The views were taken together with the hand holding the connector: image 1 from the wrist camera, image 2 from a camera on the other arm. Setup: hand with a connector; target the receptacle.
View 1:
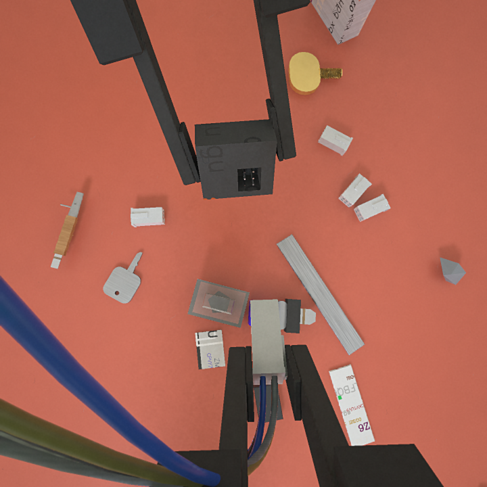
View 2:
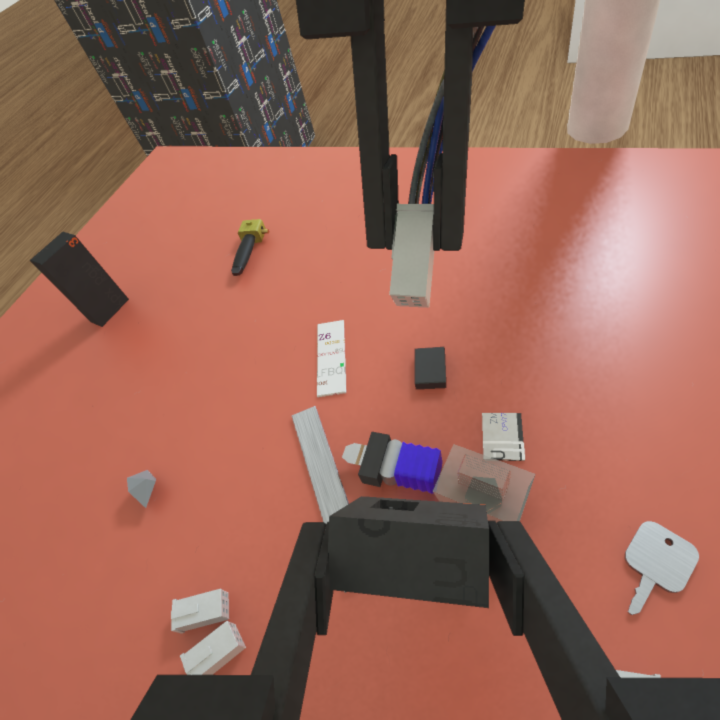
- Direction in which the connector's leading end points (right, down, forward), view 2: [-0.10, 0.99, -0.11]
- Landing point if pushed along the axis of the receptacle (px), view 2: (406, 496)
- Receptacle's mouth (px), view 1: (249, 179)
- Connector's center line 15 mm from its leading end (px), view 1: (265, 342)
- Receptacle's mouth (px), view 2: (395, 504)
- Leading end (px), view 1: (263, 307)
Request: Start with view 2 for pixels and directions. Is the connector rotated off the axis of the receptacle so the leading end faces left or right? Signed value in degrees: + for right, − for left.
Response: -4.2
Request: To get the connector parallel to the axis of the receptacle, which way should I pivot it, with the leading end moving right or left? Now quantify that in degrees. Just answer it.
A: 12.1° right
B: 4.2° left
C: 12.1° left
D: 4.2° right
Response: D
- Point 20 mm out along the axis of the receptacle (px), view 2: (397, 428)
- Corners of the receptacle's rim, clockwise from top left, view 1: (237, 169), (261, 167), (260, 189), (238, 191)
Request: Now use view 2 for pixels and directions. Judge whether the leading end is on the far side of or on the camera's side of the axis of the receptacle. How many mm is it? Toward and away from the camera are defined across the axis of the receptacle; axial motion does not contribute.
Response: 15.8 mm to the far side
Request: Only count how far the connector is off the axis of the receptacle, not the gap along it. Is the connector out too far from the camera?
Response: Yes
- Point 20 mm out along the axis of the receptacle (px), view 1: (254, 210)
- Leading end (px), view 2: (410, 301)
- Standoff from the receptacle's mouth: 59.3 mm
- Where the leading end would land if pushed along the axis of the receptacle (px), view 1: (248, 203)
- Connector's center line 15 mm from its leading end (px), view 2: (414, 255)
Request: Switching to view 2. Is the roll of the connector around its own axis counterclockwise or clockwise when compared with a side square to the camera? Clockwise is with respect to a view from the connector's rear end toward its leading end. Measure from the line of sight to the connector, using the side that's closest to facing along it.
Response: Clockwise
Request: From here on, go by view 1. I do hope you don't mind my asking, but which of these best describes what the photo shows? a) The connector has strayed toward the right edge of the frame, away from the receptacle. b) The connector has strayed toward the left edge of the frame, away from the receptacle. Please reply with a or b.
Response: b
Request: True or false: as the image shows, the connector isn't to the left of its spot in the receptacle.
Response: False
